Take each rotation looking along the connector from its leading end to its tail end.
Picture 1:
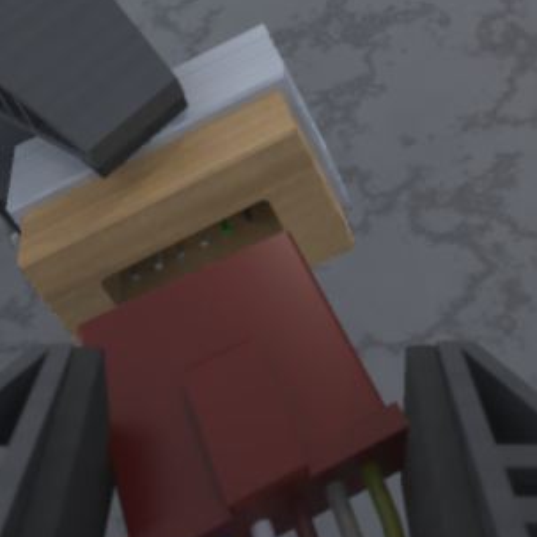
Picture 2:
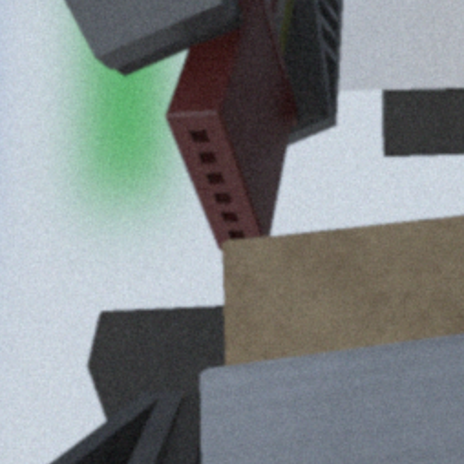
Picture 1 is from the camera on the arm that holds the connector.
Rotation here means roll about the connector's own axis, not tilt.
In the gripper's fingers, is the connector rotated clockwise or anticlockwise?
Clockwise
